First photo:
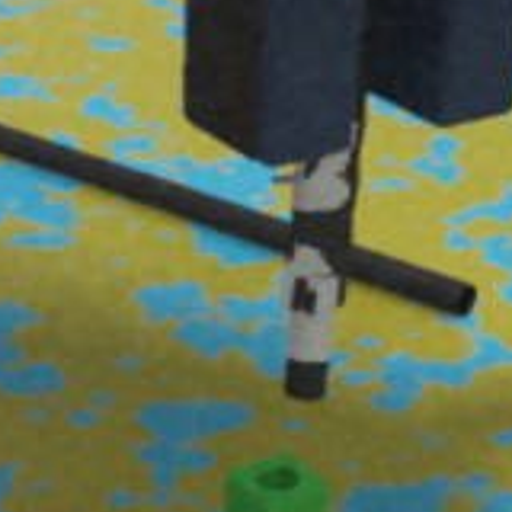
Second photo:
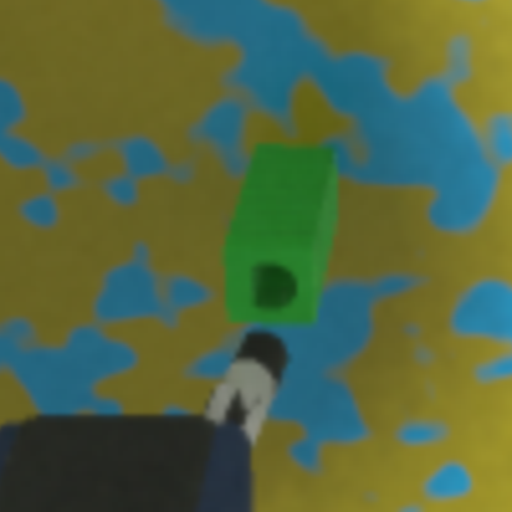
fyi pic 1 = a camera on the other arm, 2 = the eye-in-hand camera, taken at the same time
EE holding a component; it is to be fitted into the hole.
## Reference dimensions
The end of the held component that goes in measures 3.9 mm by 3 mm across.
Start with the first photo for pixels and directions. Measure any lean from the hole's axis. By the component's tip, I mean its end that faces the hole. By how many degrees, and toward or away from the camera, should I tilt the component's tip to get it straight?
9 degrees, away from the camera.
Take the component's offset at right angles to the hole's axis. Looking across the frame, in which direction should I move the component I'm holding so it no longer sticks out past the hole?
To the left.
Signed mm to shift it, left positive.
2 mm
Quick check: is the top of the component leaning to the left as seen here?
No.
